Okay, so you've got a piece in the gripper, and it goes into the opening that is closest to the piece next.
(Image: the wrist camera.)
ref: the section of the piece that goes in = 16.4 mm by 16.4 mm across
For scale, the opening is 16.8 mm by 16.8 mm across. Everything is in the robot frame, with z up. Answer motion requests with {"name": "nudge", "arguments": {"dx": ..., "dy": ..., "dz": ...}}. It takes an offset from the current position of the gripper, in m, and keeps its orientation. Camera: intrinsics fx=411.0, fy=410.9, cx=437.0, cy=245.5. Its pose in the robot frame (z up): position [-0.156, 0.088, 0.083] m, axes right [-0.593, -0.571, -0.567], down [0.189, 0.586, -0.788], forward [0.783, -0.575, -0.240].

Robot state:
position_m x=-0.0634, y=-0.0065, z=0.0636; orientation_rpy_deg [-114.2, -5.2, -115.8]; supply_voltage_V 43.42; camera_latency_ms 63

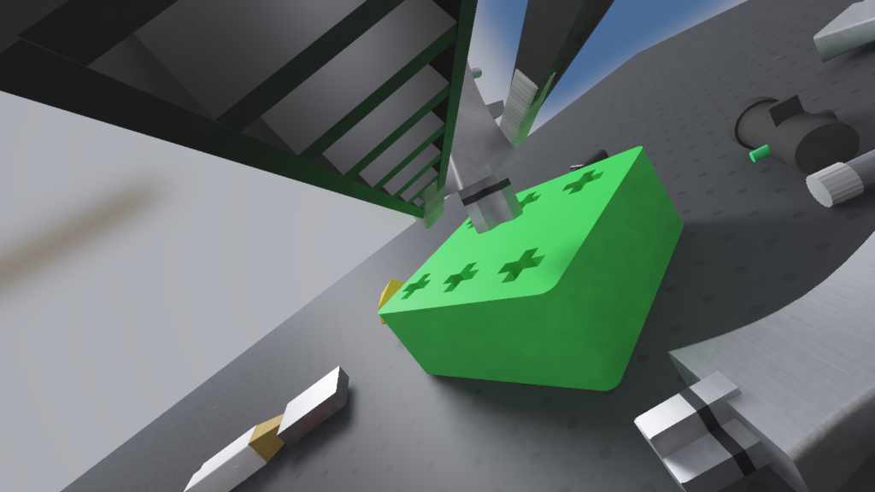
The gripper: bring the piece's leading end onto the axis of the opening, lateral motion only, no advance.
{"name": "nudge", "arguments": {"dx": -0.0022, "dy": 0.0047, "dz": 0.0000}}

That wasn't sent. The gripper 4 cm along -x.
{"name": "nudge", "arguments": {"dx": -0.0400, "dy": 0.0000, "dz": 0.0000}}
